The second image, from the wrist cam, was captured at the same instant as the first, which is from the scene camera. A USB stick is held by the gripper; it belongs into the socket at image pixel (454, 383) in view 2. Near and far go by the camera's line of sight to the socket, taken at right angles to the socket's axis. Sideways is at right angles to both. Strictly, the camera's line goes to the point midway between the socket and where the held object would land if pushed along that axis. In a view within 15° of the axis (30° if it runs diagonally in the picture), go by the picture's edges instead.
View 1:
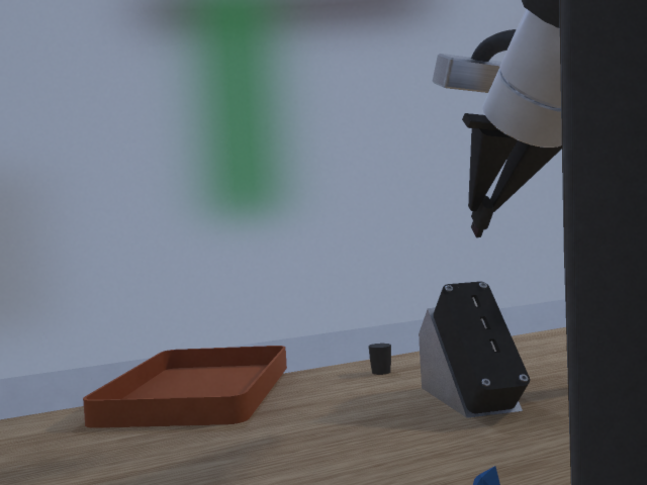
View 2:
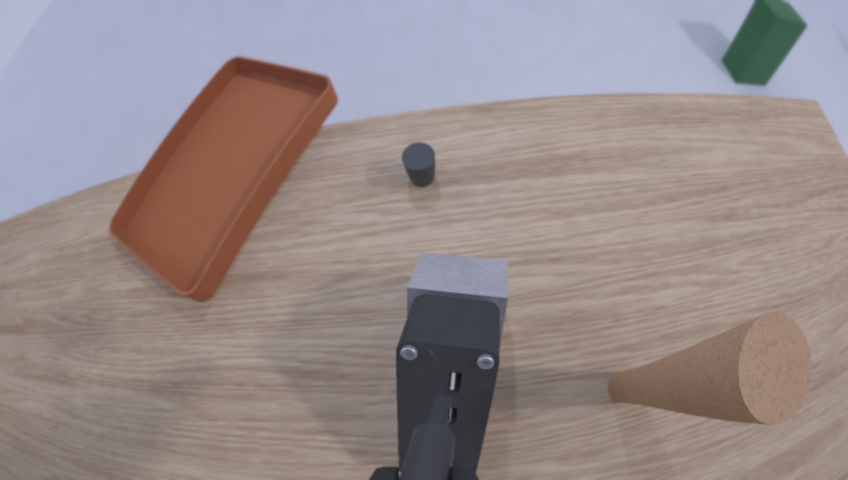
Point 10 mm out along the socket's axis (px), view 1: [479, 293]
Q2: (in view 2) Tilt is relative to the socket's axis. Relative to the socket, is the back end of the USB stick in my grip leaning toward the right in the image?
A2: No
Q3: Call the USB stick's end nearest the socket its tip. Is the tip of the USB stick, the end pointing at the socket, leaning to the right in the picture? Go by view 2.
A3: Yes
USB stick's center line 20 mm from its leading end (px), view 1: [482, 214]
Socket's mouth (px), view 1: [476, 301]
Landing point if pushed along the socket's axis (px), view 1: [461, 269]
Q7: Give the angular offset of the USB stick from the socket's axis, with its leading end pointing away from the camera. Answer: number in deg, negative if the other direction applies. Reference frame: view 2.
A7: 0
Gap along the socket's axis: 45.1 mm
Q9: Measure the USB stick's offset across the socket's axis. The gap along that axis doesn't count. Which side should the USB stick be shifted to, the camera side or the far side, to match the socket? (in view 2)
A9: The far side, 33.8 mm.
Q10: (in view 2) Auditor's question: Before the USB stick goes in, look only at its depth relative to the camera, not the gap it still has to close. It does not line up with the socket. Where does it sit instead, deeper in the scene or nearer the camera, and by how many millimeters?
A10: Nearer the camera, 33.8 mm
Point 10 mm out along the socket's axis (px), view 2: [452, 400]
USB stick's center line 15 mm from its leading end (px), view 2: [431, 453]
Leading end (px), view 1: [475, 232]
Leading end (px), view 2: [442, 410]
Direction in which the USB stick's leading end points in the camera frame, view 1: [-0.08, 0.67, 0.74]
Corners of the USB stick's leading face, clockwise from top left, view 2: [434, 394], [451, 396], [449, 424], [433, 422]
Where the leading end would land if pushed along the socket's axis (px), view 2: [458, 316]
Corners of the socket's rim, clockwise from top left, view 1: [470, 295], [476, 294], [481, 307], [475, 307]
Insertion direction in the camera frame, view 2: [0.17, -0.41, 0.90]
